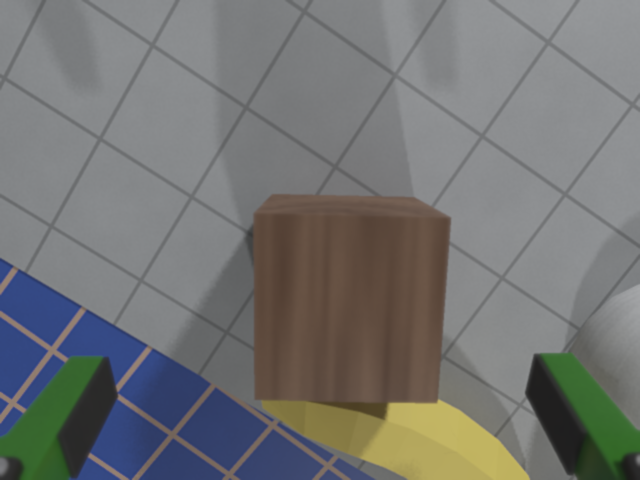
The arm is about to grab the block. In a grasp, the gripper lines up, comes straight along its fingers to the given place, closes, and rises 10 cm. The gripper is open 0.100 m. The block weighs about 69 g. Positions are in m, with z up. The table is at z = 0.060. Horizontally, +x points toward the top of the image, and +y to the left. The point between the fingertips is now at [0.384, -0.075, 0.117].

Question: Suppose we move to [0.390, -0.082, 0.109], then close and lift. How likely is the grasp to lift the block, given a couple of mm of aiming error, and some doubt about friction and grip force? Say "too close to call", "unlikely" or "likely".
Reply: too close to call

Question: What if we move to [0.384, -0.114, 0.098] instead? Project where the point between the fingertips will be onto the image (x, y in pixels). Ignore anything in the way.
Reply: [459, 342]

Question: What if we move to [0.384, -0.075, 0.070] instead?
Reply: [320, 310]

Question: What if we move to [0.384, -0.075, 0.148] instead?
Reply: [321, 452]

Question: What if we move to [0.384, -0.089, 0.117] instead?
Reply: [375, 374]

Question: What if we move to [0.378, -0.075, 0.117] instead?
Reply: [318, 396]
